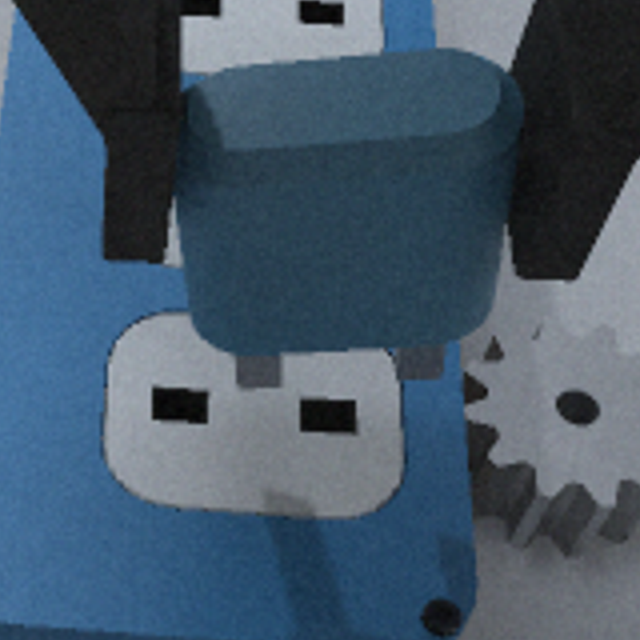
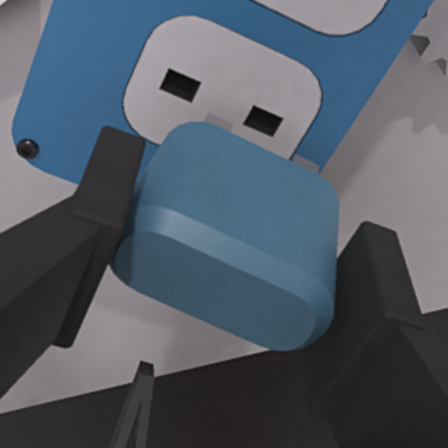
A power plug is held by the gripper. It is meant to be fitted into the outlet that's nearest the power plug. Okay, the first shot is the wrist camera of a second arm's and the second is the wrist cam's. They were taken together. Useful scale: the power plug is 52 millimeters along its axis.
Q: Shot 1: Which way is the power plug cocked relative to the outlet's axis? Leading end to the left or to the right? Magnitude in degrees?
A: right, 9 degrees
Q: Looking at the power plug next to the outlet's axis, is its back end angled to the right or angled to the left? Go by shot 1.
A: left
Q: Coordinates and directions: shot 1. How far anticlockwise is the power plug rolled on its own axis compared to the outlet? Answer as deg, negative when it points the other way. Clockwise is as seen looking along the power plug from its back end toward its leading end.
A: 2
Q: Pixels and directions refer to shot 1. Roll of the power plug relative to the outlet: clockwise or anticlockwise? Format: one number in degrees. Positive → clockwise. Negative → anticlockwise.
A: -2
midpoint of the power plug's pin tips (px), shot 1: (338, 374)
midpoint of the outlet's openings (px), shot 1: (254, 410)
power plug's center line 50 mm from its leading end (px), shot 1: (340, 111)
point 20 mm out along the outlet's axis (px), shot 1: (273, 327)
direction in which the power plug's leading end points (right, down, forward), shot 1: [0.15, 0.50, 0.85]
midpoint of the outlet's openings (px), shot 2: (222, 103)
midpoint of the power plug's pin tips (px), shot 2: (261, 145)
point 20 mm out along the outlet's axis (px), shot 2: (219, 147)
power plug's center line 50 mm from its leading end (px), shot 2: (218, 285)
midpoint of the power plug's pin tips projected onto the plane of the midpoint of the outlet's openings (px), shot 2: (260, 122)
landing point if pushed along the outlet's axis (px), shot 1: (324, 418)
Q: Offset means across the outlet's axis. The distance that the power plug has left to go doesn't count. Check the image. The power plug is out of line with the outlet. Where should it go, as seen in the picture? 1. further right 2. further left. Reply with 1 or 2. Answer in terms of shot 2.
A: 2
